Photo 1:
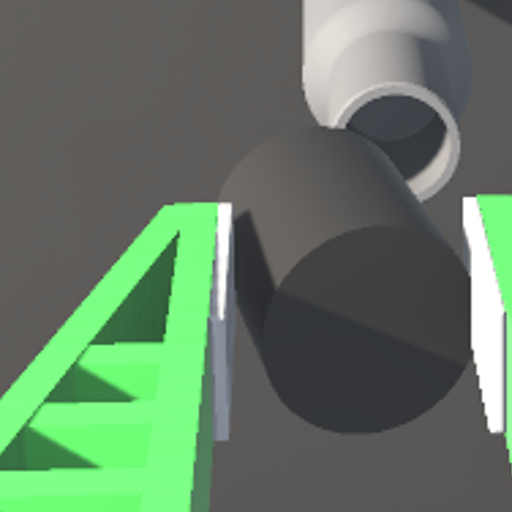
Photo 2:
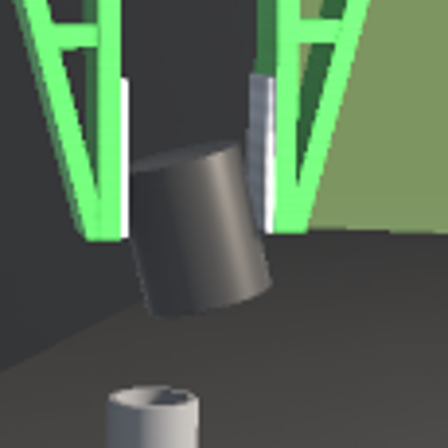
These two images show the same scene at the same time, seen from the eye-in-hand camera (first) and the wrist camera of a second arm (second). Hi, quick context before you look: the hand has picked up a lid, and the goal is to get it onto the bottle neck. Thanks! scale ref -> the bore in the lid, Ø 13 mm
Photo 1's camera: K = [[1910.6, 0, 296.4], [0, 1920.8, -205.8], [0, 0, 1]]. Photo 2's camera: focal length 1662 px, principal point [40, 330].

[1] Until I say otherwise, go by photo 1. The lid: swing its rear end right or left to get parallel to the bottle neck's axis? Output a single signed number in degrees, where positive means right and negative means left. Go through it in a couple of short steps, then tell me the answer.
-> Leading end at [309, 219]
10 mm back along its center line: [339, 273]
If it were straight, that would be at [309, 273]
The difference has a component of 30.4 px right
At about 12.77 px/mm, that's 30.4 / 12.77 = 2.4 mm
Its rear end leans asin(2.4 / 10) = 14° that way, so its leading end points left
Final answer: -14
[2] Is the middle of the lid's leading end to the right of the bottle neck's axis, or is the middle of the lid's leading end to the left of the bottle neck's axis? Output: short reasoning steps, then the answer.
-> Leading end at [309, 219], bottle neck at [395, 146]
Gap along the axis ≈ 12.9 mm
Pushed straight on, it lands at [309, 158]
Its miss has a component of 86.8 px left
Scale that way ≈ 11.13 px/mm
Offset = 86.8 / 11.13 = 7.8 mm
Final answer: Left
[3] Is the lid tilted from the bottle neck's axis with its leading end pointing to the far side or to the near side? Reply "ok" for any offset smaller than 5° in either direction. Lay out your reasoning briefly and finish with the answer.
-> Leading end at [309, 219]
10 mm back along its center line: [339, 273]
If it were straight, that would be at [309, 273]
The difference has a component of 3.2 px to the far side
At about 11.91 px/mm, that's 3.2 / 11.91 = 0.3 mm
Its rear end leans asin(0.3 / 10) = 2° that way, so its leading end points to the near side
Final answer: ok
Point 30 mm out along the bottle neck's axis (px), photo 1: [413, 302]
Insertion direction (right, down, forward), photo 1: [0.01, -0.21, 0.98]
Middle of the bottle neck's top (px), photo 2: [152, 397]
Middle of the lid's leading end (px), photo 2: [209, 298]
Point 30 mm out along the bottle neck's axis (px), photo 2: [154, 171]
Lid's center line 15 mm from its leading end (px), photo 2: [183, 189]
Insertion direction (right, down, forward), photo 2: [0.00, 0.98, 0.19]
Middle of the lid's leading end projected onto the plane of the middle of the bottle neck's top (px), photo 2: [208, 393]
